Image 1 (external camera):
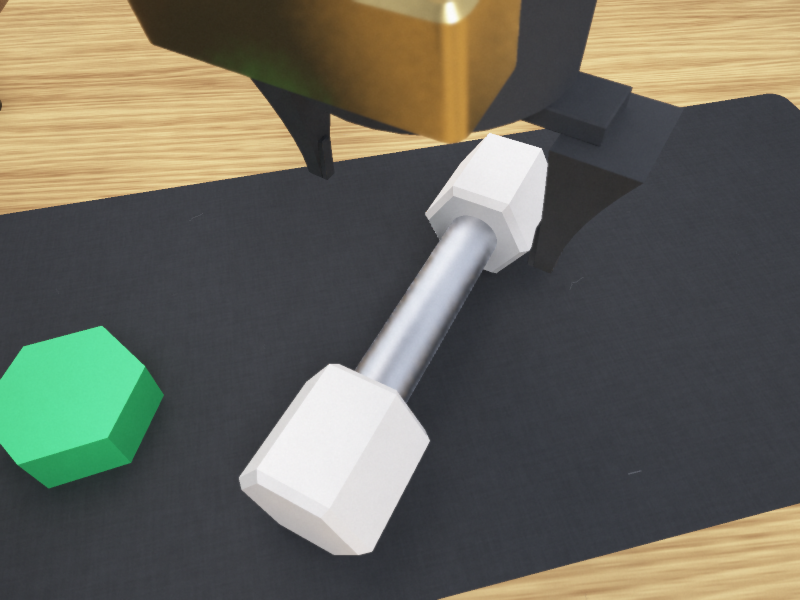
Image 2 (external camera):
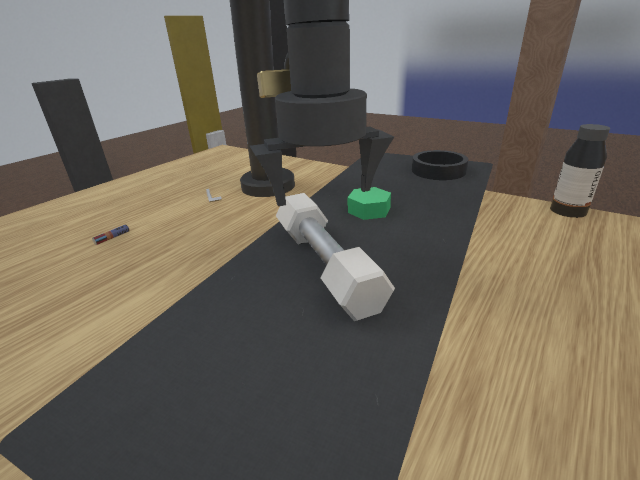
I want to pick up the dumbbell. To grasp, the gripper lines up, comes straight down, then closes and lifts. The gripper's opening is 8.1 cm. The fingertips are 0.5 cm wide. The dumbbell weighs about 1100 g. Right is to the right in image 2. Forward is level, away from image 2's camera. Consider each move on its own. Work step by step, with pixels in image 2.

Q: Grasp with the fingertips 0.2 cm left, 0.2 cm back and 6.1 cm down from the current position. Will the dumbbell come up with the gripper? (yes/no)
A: Open fingertips: (289, 258) and (359, 243)
Their height above the table: 1.7 cm
Way in: clear.
The fingers overlap it by 1.8 cm from their tips.
Width at the pads: 2.3 cm
Once gripped, the pads press on it head-on.
Weight: about 1100 g
Center of mass: (324, 245), 0.0 cm horizontally from the middle of where it's gripped
The pads can hold that.
Answer: yes

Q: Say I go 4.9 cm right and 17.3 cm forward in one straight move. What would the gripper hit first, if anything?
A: Path of the gripper's tip: (324, 197) to (358, 147)
Height above the table: 7.8 cm to 7.8 cm
Nothing is in the way.
Answer: Nothing

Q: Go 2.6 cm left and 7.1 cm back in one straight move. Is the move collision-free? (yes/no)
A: Path of the gripper's tip: (324, 197) to (294, 232)
Height above the table: 7.8 cm to 7.8 cm
Nothing is in the way.
Answer: yes

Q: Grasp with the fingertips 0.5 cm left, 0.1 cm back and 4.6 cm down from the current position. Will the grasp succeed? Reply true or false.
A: Open fingertips: (284, 245) and (356, 230)
Their height above the table: 3.3 cm
Way in: clear.
The fingers overlap it by 0.3 cm from their tips.
They meet a corner or a slope.
That's too steep for friction to hold.
Answer: false

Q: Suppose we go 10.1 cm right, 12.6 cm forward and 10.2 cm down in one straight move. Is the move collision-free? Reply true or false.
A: Path of the gripper's tip: (324, 197) to (396, 225)
Height above the table: 7.8 cm to -2.3 cm
After 14.8 cm, a finger hits the table at (411, 214).
Answer: false

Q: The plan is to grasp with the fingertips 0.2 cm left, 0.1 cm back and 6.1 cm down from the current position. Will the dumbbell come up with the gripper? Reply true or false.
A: Open fingertips: (288, 257) and (359, 242)
Their height above the table: 1.8 cm
Way in: clear.
The fingers overlap it by 1.8 cm from their tips.
Width at the pads: 2.3 cm
Once gripped, the pads press on it head-on.
Weight: about 1100 g
Center of mass: (324, 245), 0.1 cm horizontally from the middle of where it's gripped
The pads can hold that.
Answer: true
